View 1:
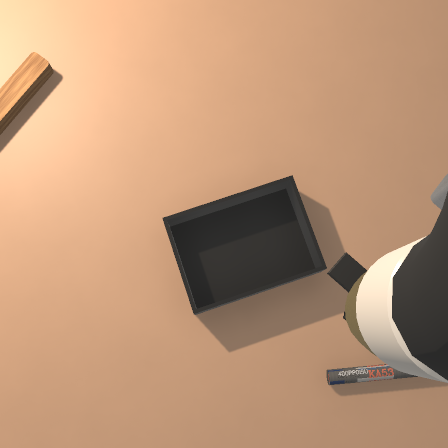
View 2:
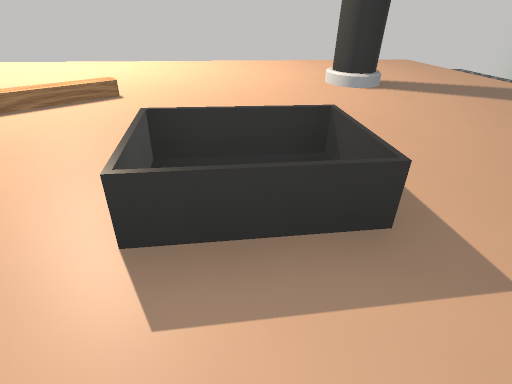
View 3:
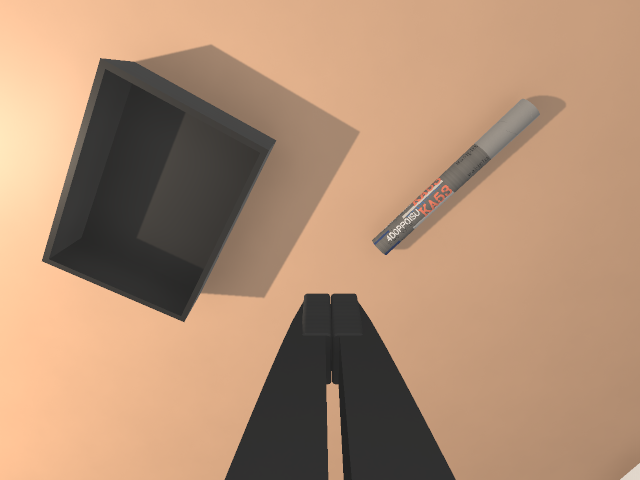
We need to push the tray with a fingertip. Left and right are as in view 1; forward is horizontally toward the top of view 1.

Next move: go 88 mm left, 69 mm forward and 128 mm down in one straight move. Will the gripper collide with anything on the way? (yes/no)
no
